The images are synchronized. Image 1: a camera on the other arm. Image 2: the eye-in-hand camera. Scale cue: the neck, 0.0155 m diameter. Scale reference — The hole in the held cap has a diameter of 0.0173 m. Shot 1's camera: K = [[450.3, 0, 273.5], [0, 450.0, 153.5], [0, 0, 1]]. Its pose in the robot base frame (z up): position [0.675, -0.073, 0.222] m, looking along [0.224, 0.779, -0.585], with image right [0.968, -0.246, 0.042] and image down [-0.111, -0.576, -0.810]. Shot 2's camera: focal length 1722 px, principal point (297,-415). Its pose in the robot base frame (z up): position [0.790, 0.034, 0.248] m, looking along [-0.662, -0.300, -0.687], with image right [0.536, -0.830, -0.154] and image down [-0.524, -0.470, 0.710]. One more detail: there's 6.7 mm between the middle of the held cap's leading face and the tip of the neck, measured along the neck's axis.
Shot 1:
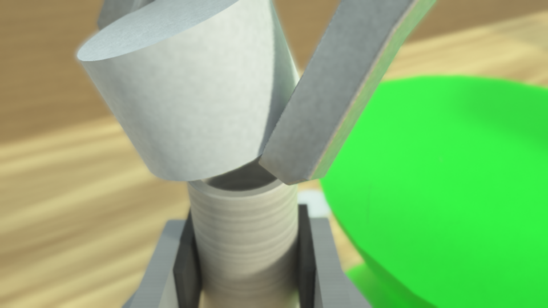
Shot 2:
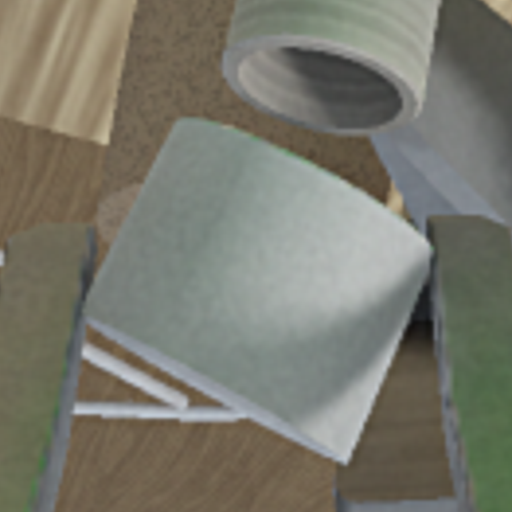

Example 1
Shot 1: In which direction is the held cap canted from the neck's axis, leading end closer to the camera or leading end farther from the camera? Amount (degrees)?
Closer, 4 deg
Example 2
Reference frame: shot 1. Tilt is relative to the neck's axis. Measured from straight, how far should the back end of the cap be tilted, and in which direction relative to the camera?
4°, toward the camera
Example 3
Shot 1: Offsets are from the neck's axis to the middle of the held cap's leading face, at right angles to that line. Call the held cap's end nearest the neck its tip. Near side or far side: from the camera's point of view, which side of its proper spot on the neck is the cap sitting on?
Near side
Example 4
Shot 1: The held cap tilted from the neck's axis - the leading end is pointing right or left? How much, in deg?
Right, 18 deg
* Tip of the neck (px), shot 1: (241,161)
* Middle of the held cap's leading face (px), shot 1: (225,126)
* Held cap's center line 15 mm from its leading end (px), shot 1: (170,12)
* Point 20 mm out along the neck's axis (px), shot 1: (229,15)
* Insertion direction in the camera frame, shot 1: [0.02, 0.81, 0.58]
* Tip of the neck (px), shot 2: (320,89)
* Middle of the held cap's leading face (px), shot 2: (304,186)
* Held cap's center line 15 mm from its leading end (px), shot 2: (210,386)
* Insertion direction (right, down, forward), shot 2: [0.20, -0.73, 0.65]
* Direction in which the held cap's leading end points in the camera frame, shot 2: [0.44, -0.78, 0.44]
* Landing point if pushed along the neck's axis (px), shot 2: (321,103)
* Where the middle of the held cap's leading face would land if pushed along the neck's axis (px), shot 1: (229,169)
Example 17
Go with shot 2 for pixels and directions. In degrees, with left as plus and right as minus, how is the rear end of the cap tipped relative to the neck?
+14°
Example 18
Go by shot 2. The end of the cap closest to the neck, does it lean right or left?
It leans right.
